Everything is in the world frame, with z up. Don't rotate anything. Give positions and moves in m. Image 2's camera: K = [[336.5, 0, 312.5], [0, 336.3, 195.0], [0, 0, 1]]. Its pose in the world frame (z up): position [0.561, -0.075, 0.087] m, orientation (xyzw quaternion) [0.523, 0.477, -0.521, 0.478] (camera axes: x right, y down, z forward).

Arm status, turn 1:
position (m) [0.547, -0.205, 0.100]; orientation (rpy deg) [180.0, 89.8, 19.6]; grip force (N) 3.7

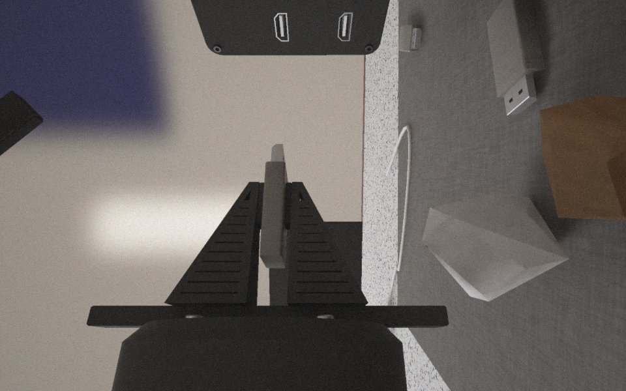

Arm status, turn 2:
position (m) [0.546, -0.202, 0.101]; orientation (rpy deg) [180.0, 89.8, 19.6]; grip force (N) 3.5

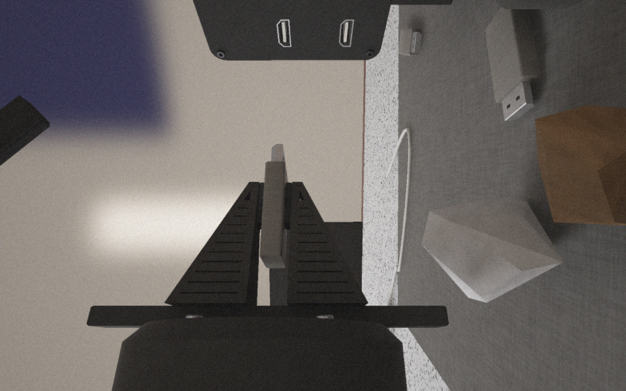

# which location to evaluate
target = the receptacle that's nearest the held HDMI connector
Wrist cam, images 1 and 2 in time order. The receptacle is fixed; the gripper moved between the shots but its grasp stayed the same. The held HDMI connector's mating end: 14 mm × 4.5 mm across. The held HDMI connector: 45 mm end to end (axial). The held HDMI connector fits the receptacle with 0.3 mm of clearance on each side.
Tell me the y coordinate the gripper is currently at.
-0.202
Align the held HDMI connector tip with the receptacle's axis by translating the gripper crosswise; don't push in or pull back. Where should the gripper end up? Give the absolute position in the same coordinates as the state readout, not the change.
[0.546, -0.202, 0.101]
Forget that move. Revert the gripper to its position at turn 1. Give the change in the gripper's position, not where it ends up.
[0.001, -0.003, -0.001]
